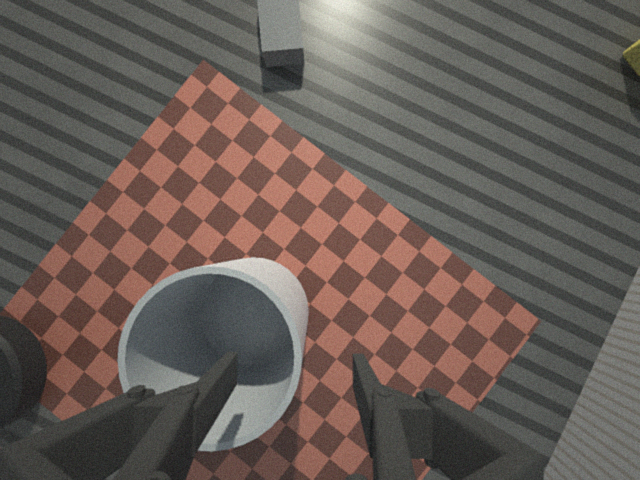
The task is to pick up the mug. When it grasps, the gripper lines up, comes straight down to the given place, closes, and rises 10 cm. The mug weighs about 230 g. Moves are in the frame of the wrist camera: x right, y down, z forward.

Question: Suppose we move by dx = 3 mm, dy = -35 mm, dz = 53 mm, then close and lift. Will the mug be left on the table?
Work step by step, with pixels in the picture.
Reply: Open fingertips: [268, 274] and [346, 275]
Their height above the table: 37 mm
Way in: a finger hits the mug at [239, 270].
Answer: Yes
